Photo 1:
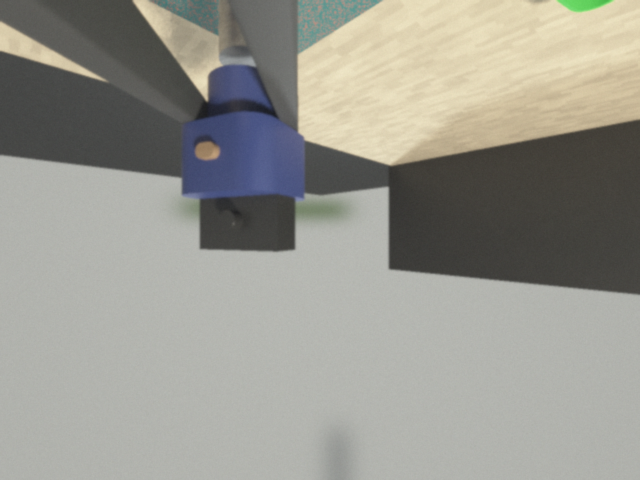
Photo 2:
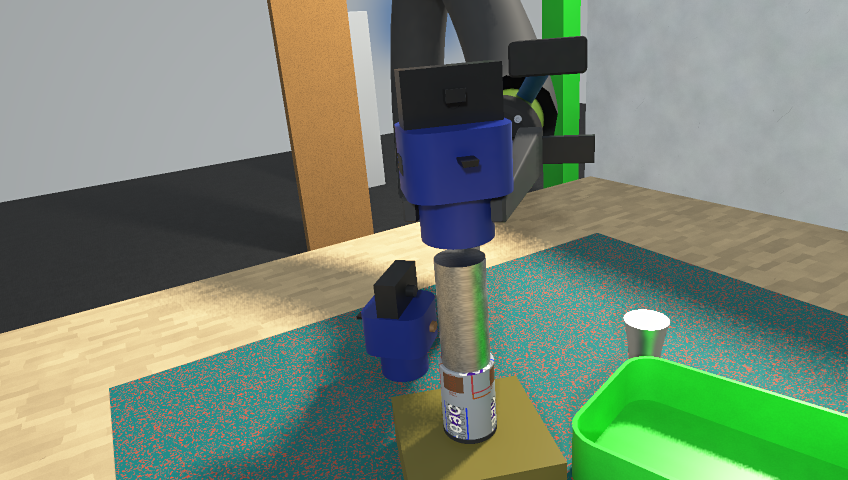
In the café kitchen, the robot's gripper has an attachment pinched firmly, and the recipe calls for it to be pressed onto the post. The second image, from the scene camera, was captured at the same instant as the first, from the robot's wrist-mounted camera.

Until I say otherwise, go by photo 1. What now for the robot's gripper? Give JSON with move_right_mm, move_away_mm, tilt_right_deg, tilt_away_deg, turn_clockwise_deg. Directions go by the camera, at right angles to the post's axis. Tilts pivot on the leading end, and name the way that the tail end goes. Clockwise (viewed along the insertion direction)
{"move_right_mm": 0.0, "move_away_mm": 0.0, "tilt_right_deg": 0, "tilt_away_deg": 0, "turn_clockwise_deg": 0}

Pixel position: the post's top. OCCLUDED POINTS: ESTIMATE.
(246, 62)

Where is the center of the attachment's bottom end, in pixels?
(246, 84)

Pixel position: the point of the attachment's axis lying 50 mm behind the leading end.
(246, 192)

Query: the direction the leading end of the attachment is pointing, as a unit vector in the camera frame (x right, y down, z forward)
[0.00, -1.00, 0.00]

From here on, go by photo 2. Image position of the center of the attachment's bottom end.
(458, 236)

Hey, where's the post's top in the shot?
(459, 257)

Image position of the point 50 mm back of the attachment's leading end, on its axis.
(451, 129)

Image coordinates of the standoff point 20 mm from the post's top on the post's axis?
(456, 217)

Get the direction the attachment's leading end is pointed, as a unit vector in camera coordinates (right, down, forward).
[0.08, 0.94, 0.34]

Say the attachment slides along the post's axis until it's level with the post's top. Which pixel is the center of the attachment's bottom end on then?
(459, 257)

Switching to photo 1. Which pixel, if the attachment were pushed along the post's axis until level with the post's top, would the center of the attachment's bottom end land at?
(246, 62)

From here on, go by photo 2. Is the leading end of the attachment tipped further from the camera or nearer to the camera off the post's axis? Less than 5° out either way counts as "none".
none
